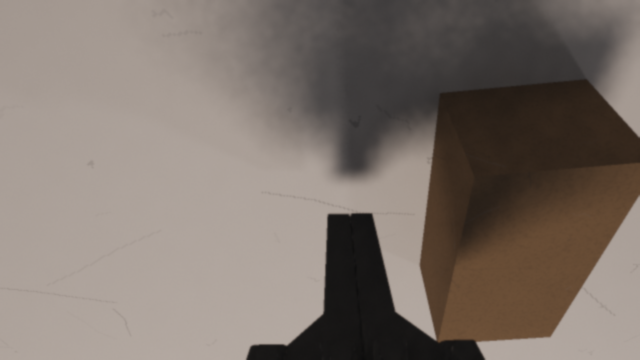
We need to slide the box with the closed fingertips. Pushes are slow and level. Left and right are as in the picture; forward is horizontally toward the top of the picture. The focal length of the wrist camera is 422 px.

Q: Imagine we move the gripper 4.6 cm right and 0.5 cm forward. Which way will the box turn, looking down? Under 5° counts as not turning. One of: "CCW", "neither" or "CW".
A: CW
